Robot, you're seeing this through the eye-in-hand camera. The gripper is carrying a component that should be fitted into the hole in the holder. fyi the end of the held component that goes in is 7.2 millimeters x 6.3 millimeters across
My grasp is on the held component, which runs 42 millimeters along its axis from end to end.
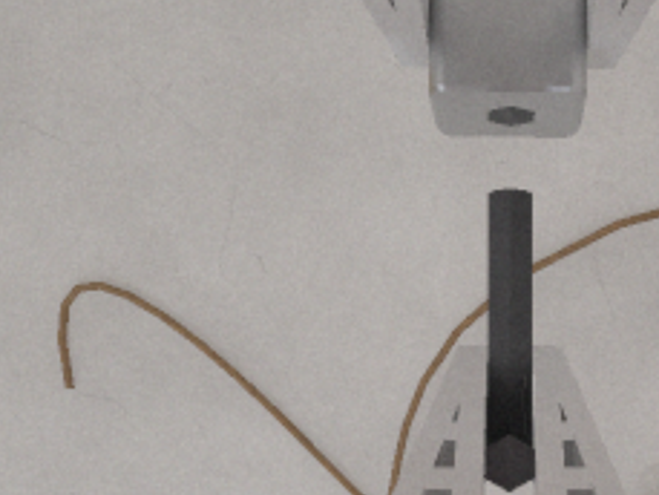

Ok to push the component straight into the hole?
Yes. It's lined up and straight, so push it straight in.
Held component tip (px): [510, 194]
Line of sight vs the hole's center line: 69 deg
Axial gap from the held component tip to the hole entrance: 11.3 mm
